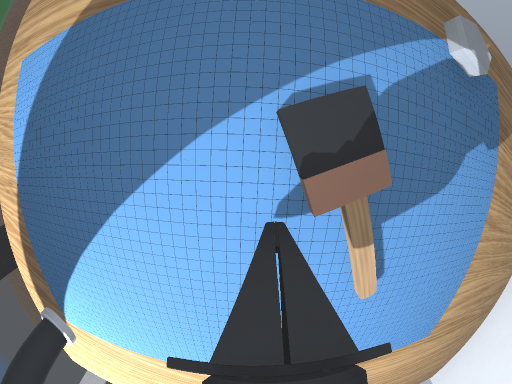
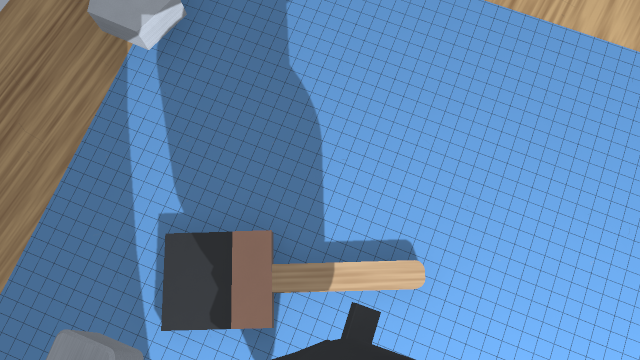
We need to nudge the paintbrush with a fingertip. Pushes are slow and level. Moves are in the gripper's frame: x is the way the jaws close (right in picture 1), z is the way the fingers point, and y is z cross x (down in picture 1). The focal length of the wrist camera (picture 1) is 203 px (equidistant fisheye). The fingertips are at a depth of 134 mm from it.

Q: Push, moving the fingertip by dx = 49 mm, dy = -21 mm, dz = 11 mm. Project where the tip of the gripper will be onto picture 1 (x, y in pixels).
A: (345, 189)

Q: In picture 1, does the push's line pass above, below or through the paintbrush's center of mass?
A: Through it

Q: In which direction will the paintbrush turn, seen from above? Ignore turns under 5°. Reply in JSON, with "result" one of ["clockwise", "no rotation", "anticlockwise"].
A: {"result": "no rotation"}

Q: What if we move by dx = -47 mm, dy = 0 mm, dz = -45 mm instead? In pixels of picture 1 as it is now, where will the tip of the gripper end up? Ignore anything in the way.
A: (194, 286)

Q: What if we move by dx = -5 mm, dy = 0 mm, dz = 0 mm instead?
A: (267, 225)
